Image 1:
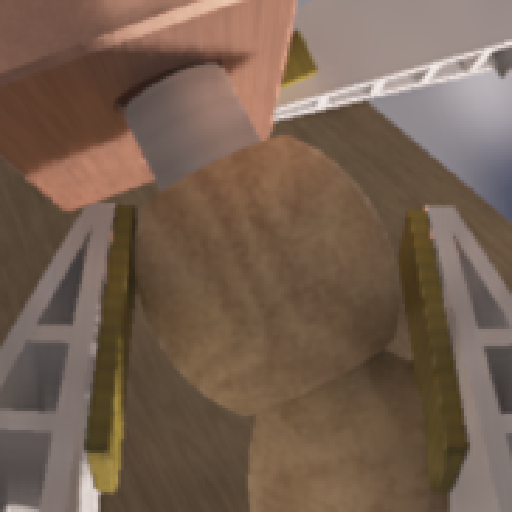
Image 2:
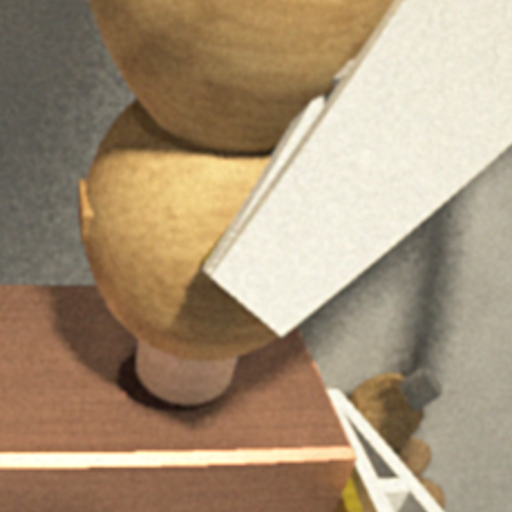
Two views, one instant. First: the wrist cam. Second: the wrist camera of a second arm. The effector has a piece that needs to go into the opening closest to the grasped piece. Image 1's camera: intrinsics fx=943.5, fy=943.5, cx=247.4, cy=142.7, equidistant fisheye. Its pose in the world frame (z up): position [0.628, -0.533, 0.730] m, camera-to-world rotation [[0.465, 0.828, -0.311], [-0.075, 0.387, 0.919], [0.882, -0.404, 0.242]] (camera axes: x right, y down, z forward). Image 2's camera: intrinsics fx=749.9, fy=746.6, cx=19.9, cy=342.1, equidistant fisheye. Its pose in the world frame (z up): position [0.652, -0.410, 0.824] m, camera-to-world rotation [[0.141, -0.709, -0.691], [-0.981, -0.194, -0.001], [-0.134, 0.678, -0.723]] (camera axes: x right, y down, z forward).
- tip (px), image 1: [172, 90]
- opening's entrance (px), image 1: [171, 88]
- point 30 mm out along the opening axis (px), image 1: [260, 324]
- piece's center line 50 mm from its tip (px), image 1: [367, 472]
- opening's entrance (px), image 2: [167, 374]
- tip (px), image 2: [183, 369]
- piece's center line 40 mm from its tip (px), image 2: [227, 93]
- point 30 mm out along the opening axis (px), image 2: [196, 169]
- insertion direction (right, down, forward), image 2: [0.00, 0.80, 0.60]
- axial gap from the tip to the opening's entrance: 0.8 mm
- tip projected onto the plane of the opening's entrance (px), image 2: [182, 374]
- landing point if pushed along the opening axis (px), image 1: [170, 83]
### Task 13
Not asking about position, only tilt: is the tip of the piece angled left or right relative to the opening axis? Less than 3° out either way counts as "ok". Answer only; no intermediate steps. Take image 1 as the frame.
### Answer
left
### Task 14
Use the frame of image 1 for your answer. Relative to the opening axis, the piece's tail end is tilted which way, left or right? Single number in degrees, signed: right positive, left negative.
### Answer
6.2
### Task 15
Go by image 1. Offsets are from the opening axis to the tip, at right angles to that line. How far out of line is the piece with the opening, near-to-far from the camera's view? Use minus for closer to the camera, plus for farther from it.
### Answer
-2.1 mm
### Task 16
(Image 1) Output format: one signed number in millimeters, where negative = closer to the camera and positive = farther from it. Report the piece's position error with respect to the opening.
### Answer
-2.1
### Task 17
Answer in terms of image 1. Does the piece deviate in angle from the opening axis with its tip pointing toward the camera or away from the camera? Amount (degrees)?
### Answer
toward, 1.4°
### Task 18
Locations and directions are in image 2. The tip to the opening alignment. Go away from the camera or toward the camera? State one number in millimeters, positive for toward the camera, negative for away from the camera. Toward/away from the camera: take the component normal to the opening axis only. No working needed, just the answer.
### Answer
0.6
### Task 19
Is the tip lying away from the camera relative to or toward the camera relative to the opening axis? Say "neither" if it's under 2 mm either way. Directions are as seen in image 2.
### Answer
neither
